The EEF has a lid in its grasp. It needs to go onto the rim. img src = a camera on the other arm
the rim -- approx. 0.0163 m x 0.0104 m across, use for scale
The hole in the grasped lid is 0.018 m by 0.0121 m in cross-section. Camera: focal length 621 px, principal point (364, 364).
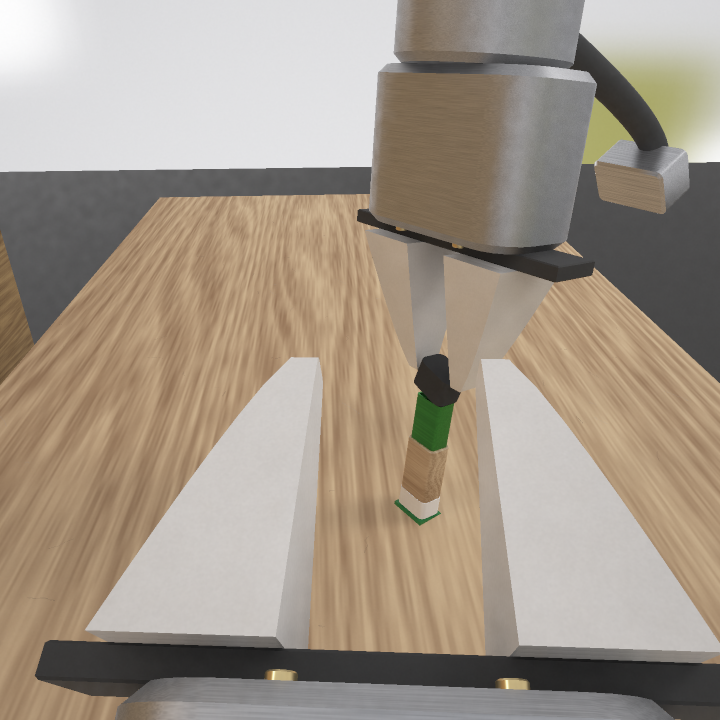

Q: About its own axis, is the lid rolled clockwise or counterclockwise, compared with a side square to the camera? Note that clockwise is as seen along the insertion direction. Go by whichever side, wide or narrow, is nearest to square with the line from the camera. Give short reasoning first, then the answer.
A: Across its leading end, its midline runs from (421, 377) to (449, 405)
Square to the camera, that would run from (415, 382) to (455, 399)
So it's rolled about 35° clockwise
Answer: clockwise
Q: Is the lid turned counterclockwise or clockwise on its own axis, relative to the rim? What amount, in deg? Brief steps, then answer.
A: Across its leading end, its midline runs from (421, 377) to (449, 405)
Matched to the rim, that would run from (421, 377) to (449, 405)
So it's rolled about 0°
Answer: 0 deg
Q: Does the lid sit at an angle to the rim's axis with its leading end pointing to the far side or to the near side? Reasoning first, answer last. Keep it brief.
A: Leading end at (435, 390)
10 mm back along its center line: (442, 374)
If it were straight, that would be at (438, 372)
The difference has a component of 1.6 px to the near side
At about 0.91 px/mm, that's 1.6 / 0.91 = 1.8 mm
Its back end leans asin(1.8 / 10) = 10° that way, so its leading end points to the far side
Answer: far side
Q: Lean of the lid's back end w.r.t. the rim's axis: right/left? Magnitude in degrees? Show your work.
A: Leading end at (435, 390)
10 mm back along its center line: (442, 374)
If it were straight, that would be at (438, 372)
The difference has a component of 4.2 px right
At about 2.16 px/mm, that's 4.2 / 2.16 = 1.9 mm
Its back end leans asin(1.9 / 10) = 11° that way, so its leading end points left
Answer: 11 deg right
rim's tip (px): (435, 397)
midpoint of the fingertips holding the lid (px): (442, 377)
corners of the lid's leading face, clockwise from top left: (410, 380), (433, 374), (460, 401), (437, 408)
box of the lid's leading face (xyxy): [410, 374, 460, 408]
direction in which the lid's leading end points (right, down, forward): [-0.25, 0.77, 0.59]
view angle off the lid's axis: 54 deg
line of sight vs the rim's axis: 63 deg
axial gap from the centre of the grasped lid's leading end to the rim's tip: 2.8 mm
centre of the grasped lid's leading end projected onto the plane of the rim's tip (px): (434, 395)
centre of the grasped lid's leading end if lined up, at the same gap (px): (436, 392)
